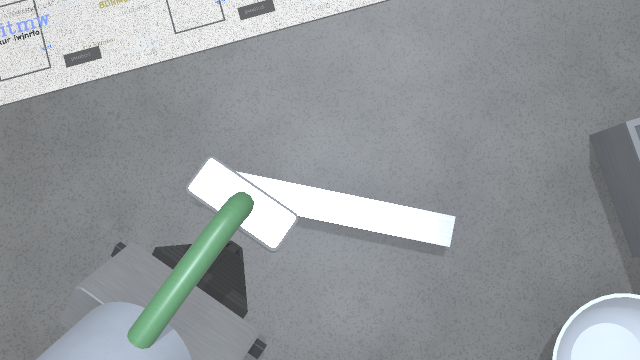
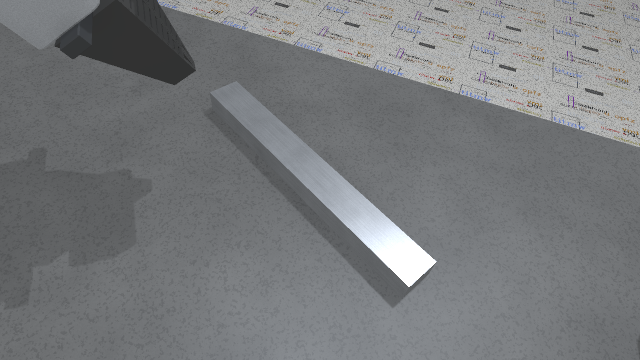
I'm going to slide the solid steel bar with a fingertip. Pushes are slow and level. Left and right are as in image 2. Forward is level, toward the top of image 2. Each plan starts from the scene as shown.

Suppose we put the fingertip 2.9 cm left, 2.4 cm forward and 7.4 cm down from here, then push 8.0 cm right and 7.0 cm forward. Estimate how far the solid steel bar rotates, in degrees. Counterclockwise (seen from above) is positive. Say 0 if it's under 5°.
-27

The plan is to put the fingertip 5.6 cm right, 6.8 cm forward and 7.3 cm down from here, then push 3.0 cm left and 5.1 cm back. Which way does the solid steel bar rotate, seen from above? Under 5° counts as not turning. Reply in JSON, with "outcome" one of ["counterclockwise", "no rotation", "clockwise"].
{"outcome": "counterclockwise"}

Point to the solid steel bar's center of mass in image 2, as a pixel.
(306, 172)

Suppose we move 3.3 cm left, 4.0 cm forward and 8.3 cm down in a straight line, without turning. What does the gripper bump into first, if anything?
The table

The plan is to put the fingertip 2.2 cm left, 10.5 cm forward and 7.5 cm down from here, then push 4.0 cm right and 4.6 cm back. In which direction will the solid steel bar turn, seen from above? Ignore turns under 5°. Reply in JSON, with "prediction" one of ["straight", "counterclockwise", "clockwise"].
{"prediction": "straight"}

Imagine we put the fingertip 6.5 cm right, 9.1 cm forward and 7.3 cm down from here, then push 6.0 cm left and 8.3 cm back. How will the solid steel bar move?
It slides, and turns counterclockwise by about 35° (seen from above).

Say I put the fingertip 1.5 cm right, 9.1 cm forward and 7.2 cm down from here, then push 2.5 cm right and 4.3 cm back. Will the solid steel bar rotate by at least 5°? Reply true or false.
false
